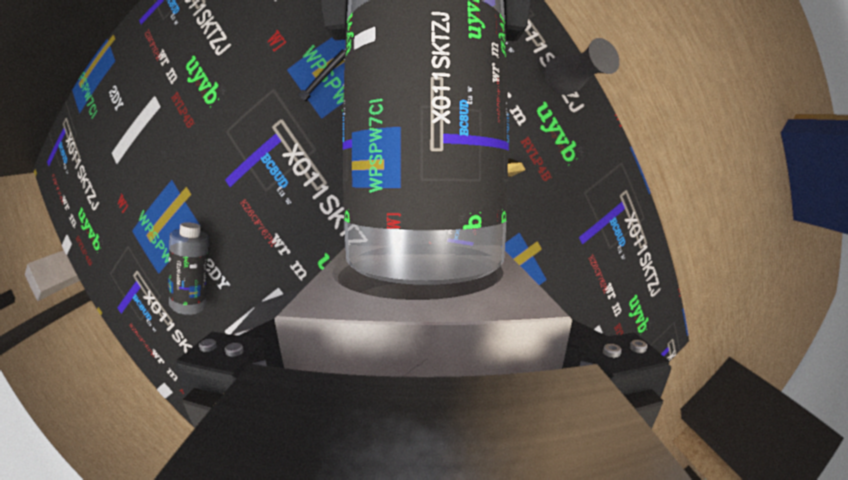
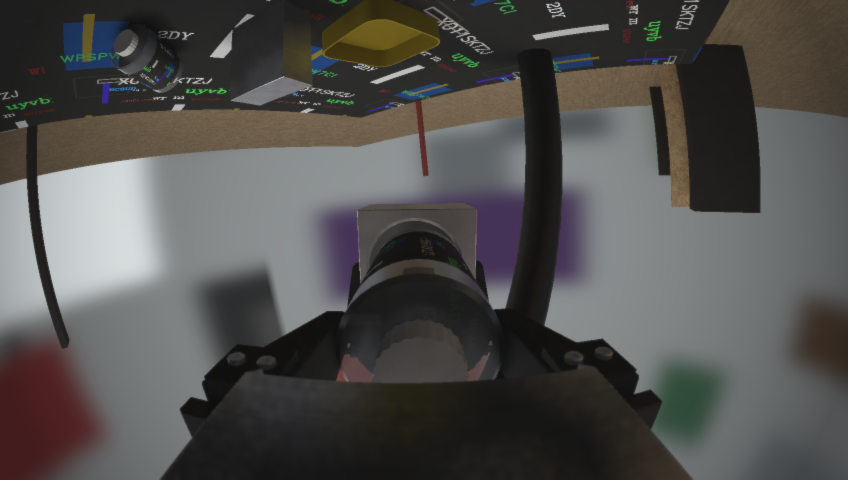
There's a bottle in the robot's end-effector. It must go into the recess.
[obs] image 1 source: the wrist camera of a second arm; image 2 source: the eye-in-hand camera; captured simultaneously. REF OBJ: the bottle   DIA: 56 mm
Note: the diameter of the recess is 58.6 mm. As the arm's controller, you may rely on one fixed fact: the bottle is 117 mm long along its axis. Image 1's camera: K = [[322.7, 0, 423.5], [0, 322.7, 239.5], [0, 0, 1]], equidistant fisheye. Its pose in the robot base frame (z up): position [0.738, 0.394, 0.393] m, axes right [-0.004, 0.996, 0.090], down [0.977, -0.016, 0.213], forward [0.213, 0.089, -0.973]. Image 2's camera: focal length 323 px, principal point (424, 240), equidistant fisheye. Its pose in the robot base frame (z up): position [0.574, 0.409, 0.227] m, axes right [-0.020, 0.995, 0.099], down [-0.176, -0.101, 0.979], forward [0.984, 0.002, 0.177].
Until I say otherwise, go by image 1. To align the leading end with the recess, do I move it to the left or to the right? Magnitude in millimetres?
left, 2.7 mm
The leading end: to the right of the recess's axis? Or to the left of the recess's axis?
right
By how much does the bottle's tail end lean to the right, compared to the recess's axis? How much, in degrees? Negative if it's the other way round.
0
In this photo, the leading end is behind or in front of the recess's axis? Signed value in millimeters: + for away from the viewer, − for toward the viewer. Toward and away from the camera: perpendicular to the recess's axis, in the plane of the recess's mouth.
-2.4
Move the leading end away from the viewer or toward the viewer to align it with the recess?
away
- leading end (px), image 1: (425, 259)
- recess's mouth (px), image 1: (417, 267)
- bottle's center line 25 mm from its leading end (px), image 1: (425, 189)
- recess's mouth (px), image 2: (414, 266)
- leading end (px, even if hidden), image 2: (418, 271)
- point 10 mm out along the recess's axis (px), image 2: (414, 270)
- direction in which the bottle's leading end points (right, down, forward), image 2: [-0.02, -0.17, 0.99]
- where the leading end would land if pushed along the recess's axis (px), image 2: (418, 270)
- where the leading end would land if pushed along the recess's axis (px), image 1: (425, 269)
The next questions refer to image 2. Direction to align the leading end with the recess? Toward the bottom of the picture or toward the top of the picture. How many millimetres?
up, 2.4 mm
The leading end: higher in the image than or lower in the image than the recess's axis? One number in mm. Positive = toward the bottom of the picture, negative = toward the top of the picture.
2.4
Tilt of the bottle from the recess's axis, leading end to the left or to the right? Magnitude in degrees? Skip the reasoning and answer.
0 degrees
